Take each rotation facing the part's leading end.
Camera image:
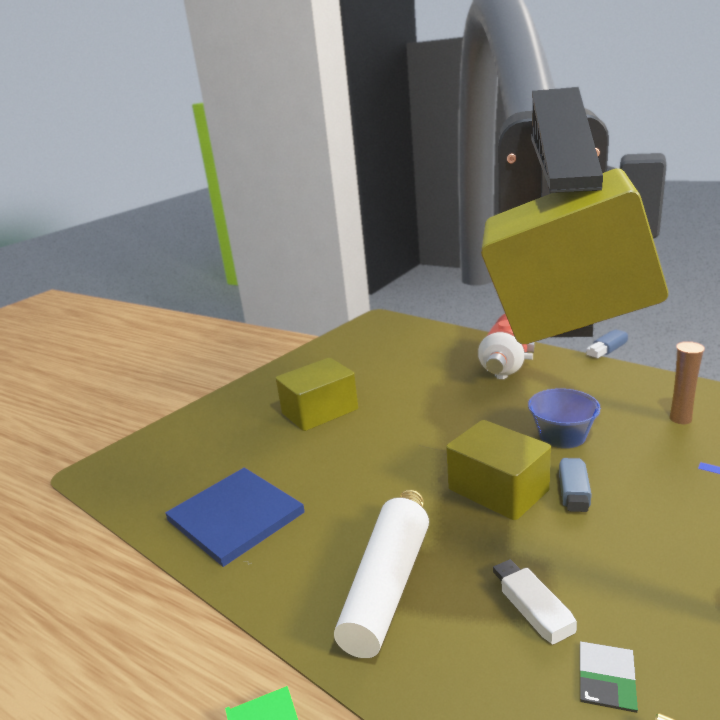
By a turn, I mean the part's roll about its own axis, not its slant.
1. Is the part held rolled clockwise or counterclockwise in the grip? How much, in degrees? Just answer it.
Counterclockwise, 20°
